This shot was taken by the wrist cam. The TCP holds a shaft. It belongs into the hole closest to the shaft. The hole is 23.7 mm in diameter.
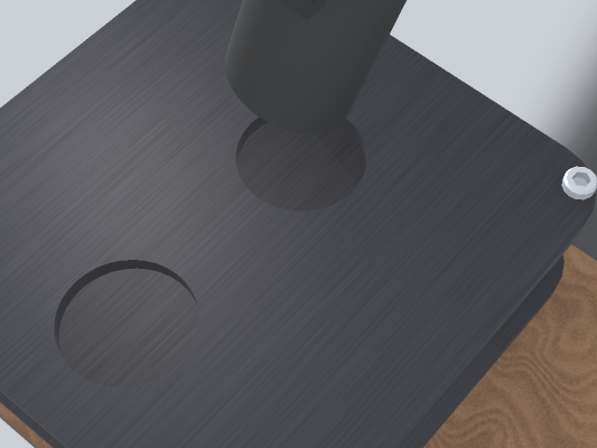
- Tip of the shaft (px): [290, 80]
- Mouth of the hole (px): [301, 156]
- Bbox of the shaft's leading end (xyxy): [225, 29, 352, 133]
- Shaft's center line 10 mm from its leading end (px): [310, 31]
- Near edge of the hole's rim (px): [304, 211]
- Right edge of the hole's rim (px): [366, 153]
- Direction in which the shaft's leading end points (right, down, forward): [-0.37, 0.40, 0.84]
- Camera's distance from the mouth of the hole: 16.3 cm
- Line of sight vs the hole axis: 39 deg
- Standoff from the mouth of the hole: 18.8 mm
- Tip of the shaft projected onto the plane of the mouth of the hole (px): [294, 157]
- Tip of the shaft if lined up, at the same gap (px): [297, 78]

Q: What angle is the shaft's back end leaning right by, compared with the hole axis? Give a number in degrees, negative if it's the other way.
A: 20

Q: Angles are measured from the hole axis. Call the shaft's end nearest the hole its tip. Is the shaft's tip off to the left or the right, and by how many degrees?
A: The left, 20°

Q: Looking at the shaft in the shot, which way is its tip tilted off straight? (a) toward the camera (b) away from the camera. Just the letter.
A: a

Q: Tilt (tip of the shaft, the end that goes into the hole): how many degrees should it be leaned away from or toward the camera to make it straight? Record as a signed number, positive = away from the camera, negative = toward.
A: 3°

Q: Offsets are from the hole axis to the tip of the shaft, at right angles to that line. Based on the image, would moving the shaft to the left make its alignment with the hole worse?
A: Yes
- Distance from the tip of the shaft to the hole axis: 1.3 mm
